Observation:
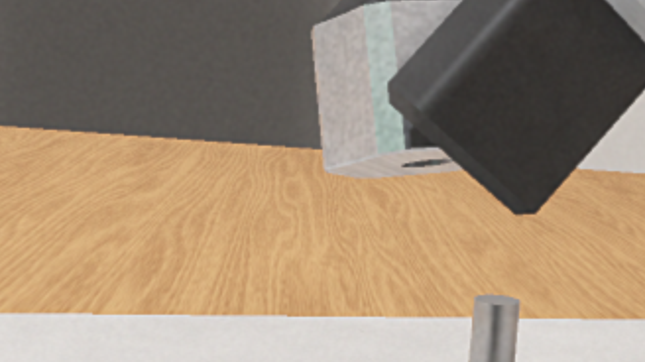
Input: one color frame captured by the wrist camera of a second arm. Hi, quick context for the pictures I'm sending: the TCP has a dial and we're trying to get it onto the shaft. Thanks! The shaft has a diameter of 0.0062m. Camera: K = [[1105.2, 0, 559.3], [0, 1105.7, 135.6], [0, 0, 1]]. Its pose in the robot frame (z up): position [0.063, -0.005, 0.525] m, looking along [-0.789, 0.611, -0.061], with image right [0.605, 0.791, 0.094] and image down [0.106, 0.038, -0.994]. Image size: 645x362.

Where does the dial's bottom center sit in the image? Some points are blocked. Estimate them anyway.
(427, 163)
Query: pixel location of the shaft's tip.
(497, 299)
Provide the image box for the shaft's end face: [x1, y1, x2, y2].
[474, 294, 520, 305]
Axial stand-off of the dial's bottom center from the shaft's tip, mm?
18.5 mm
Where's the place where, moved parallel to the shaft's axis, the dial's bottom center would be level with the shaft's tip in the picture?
(414, 312)
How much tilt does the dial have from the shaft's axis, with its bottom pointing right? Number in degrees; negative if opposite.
11
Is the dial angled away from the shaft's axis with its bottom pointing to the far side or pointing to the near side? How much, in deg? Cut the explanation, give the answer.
Near side, 12°
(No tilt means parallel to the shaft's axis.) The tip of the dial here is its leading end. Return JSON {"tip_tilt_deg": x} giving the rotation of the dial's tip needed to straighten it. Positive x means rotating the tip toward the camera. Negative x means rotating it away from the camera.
{"tip_tilt_deg": -12}
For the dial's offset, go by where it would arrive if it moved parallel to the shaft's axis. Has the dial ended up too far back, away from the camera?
No
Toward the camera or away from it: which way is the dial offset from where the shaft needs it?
Toward
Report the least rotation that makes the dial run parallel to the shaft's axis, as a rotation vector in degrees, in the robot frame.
[-3, 16, 0]
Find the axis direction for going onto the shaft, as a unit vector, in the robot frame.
[0.00, 0.00, -1.00]
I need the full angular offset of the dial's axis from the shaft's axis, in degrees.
17°
